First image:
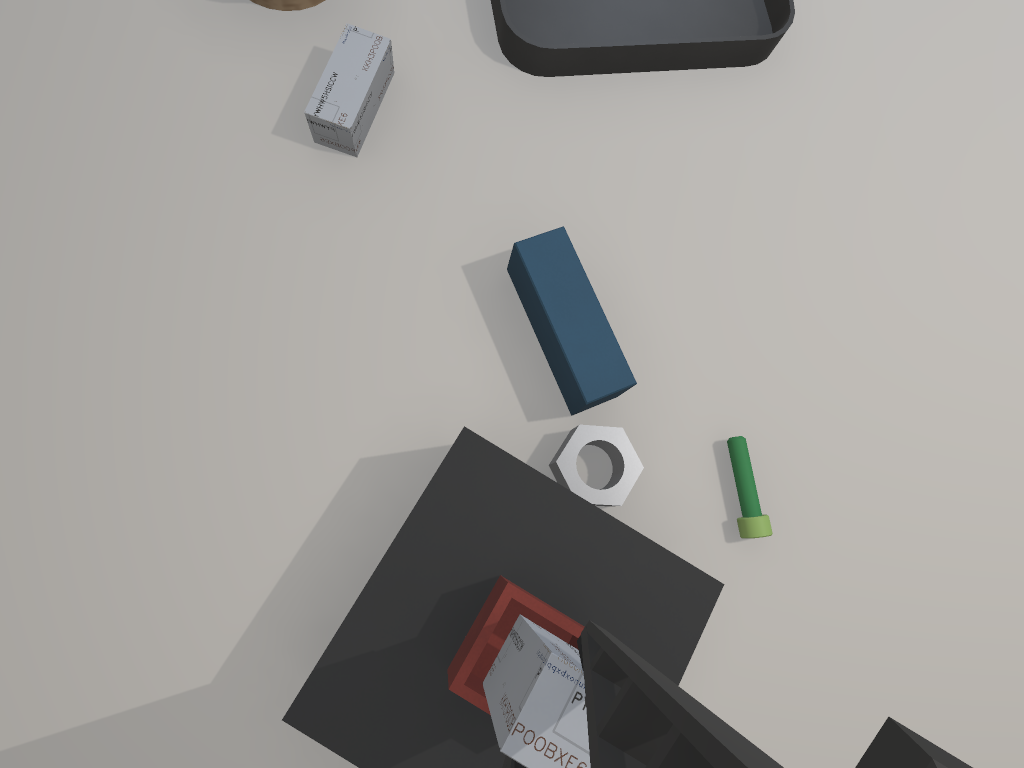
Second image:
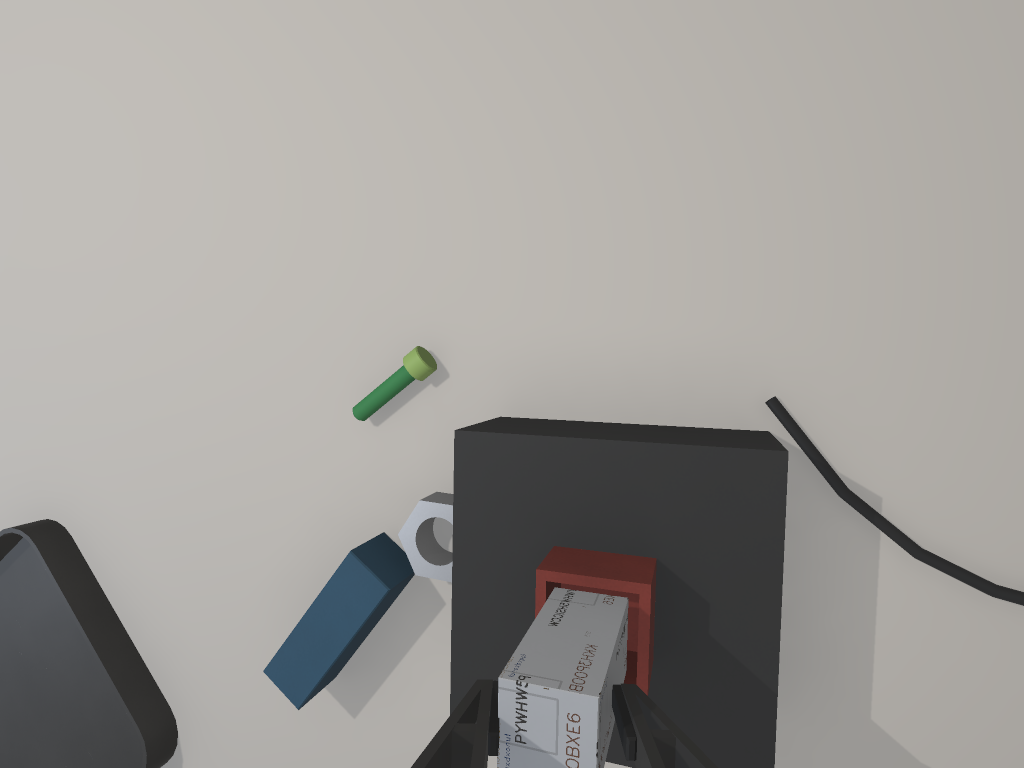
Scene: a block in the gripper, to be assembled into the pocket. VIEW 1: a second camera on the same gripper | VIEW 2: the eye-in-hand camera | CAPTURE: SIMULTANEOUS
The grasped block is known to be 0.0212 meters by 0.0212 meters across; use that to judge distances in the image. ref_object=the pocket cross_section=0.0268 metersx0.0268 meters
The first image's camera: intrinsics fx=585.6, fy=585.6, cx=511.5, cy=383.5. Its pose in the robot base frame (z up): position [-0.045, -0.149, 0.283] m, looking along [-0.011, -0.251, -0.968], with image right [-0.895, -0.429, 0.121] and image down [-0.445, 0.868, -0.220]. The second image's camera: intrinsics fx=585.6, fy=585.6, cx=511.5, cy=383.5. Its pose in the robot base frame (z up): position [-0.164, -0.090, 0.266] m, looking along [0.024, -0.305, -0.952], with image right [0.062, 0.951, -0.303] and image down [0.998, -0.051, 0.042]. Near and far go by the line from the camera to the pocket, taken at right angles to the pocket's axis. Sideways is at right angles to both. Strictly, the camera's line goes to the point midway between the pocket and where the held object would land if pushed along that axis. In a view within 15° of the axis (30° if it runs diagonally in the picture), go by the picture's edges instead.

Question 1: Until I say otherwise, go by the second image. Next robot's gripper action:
It's lined up and straight, so guide it straight in.
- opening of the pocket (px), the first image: [528, 664]
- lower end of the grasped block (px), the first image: [532, 667]
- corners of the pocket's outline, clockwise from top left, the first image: [511, 597], [589, 645], [545, 734], [463, 684]
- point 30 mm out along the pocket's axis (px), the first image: [546, 695]
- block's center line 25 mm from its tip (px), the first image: [548, 692]
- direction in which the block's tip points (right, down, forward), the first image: [-0.12, 0.22, 0.97]
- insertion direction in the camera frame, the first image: [-0.12, 0.22, 0.97]
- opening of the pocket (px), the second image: [590, 633]
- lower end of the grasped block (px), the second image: [590, 628]
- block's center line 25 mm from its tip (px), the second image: [572, 673]
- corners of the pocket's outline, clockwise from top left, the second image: [546, 581], [639, 594], [636, 687], [544, 670]
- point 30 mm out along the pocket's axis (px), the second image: [568, 689]
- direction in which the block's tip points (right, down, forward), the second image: [0.30, -0.04, 0.95]
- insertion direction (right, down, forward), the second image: [0.30, -0.04, 0.95]
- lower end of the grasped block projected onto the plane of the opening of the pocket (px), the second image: [590, 628]
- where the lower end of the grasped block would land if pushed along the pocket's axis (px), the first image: [532, 667]
